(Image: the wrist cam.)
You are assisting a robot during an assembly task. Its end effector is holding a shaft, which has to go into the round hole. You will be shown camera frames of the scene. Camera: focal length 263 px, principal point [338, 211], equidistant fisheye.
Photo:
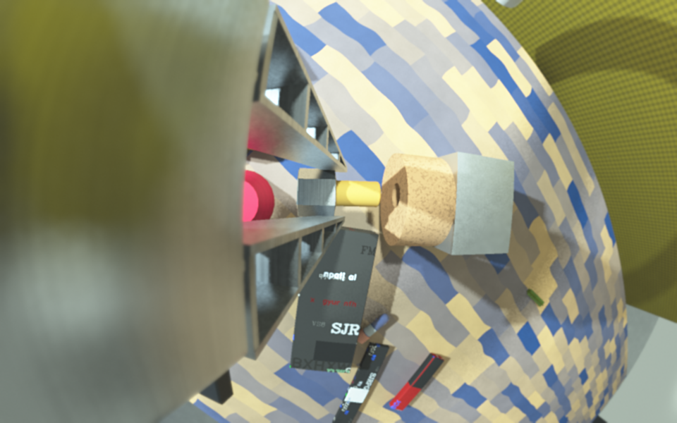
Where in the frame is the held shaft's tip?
[377, 194]
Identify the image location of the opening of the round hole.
[395, 195]
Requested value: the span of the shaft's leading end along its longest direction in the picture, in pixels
23
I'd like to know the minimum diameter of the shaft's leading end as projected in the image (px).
5
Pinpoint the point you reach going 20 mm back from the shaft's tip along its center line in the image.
[346, 193]
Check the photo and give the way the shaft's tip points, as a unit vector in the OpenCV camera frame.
[1.00, 0.02, 0.09]
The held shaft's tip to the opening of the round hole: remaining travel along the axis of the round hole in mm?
12.1 mm
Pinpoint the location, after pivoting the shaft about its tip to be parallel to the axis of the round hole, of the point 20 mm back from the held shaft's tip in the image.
[346, 192]
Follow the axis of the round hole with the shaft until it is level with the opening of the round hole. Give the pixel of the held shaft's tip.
[396, 195]
